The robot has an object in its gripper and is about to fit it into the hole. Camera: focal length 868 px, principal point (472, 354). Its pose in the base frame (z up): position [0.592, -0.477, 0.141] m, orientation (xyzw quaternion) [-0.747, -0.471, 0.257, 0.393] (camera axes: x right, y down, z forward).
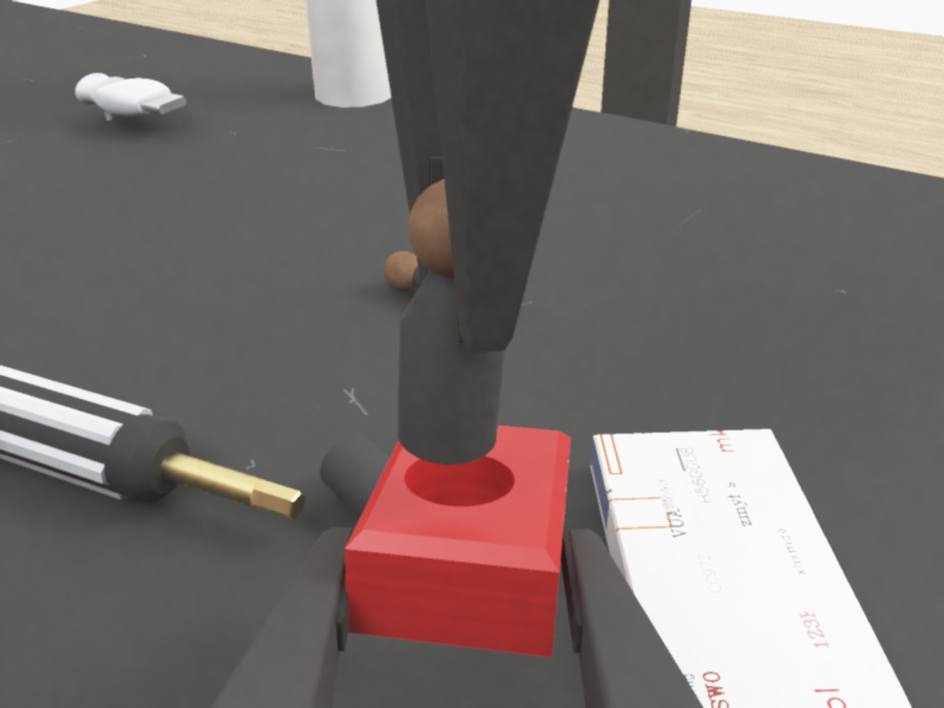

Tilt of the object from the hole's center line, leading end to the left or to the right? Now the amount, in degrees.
Left, 1.7 degrees

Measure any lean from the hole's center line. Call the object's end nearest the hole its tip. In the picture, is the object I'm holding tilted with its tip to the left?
Yes

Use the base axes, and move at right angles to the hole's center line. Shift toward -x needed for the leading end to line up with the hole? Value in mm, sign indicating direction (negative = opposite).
+4

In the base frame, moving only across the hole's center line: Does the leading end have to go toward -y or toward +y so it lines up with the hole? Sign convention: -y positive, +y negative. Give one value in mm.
-4

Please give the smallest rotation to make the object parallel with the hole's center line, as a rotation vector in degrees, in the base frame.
[-1, -7, 1]

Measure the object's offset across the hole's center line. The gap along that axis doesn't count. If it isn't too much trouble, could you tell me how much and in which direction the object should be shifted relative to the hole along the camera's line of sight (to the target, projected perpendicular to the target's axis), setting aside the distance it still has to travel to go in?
6 mm away from the camera

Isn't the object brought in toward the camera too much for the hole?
Yes

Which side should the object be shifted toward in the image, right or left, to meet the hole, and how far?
Right, 2 mm

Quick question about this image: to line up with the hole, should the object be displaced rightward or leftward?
It should be displaced rightward.

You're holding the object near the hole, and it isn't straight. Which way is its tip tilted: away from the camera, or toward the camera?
away

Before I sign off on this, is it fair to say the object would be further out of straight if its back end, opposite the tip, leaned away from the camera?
No

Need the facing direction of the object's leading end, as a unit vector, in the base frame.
[0.07, -0.11, -0.99]

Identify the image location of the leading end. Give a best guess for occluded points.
(447, 438)

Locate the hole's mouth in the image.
(459, 477)

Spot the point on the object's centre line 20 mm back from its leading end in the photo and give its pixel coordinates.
(454, 311)

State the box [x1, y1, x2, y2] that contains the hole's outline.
[404, 452, 514, 506]

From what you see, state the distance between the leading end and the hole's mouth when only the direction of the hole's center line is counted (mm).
10 mm

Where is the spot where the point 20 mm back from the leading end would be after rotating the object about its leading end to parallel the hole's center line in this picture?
(450, 305)

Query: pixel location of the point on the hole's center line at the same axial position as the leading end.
(461, 420)

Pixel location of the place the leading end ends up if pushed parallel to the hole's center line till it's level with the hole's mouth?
(445, 497)
